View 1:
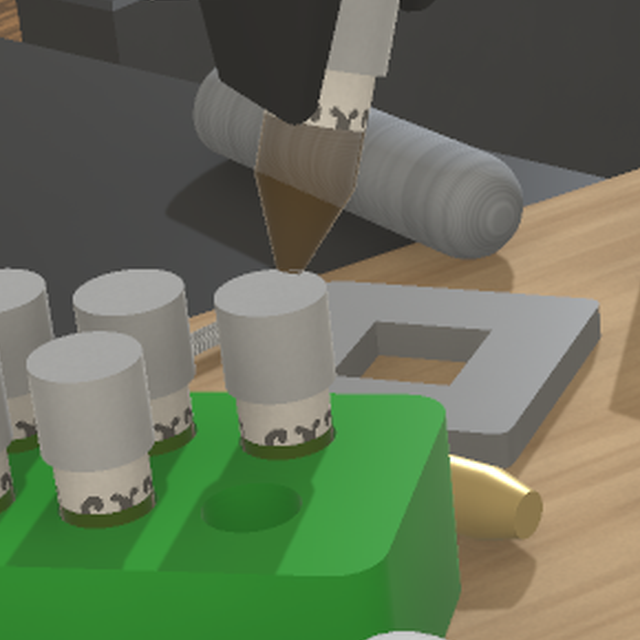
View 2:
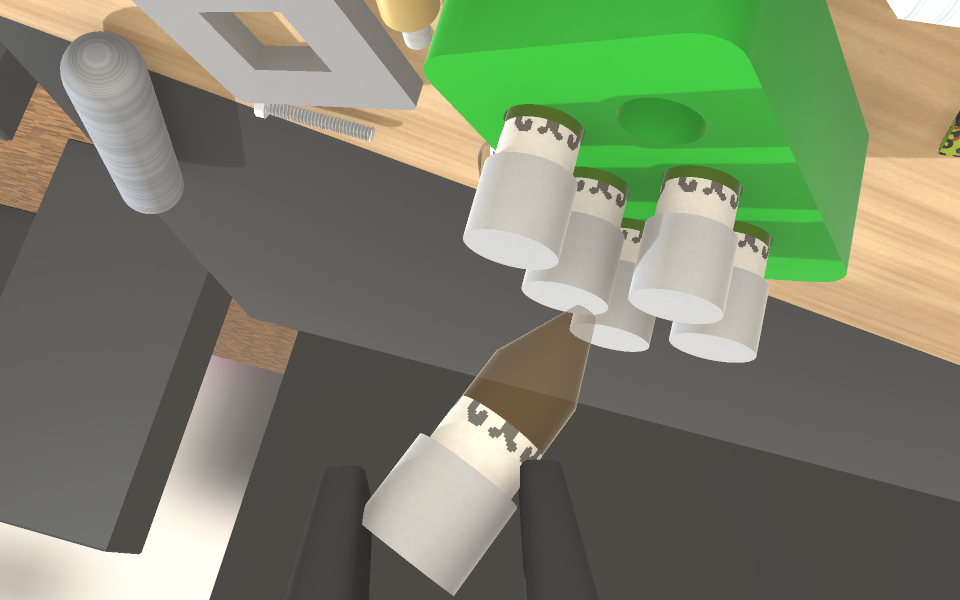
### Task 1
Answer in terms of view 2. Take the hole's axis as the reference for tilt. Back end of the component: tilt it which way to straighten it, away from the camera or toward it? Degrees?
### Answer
Away from the camera, 2°
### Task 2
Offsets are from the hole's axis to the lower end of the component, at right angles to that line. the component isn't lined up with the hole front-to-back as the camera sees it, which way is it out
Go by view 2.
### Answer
forward, toward the camera
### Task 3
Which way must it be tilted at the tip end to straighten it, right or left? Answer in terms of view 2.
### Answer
left
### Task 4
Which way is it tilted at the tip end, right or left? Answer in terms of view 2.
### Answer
right
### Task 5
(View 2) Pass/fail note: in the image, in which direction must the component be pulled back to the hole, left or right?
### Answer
Right
